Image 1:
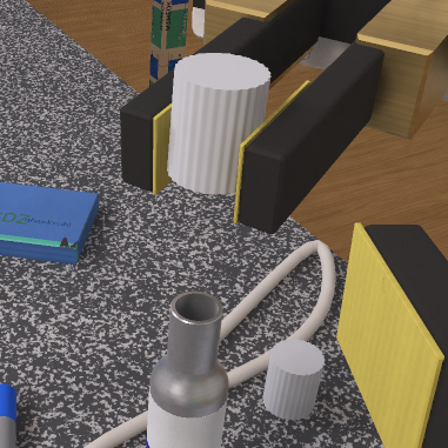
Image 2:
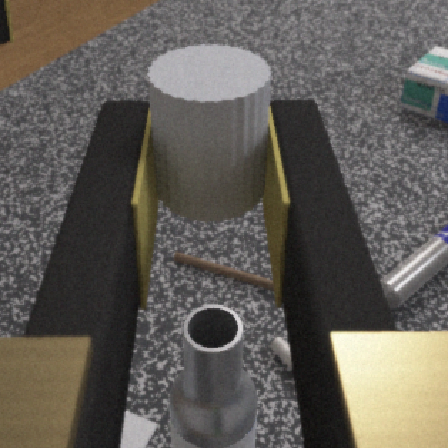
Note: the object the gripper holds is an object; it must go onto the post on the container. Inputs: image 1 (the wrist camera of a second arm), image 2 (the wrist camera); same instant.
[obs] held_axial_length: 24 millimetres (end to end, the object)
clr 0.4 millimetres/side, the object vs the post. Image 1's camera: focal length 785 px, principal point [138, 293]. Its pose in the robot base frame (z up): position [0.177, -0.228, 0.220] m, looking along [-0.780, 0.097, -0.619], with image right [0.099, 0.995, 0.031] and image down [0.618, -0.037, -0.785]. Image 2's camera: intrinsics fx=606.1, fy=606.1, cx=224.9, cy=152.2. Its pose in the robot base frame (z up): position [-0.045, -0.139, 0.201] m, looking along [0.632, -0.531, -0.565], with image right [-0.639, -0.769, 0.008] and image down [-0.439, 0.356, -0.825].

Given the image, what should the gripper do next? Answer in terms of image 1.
It's lined up and straight, so push it straight on.
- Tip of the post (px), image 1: [196, 306]
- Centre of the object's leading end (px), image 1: [211, 172]
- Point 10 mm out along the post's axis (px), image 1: [199, 275]
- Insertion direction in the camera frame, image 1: [-0.03, 0.79, 0.62]
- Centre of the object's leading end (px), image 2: [210, 186]
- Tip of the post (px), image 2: [213, 327]
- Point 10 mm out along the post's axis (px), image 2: [212, 295]
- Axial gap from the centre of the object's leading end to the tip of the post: 39.2 mm
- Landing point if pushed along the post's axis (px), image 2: [211, 327]
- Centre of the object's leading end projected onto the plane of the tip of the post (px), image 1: [197, 307]
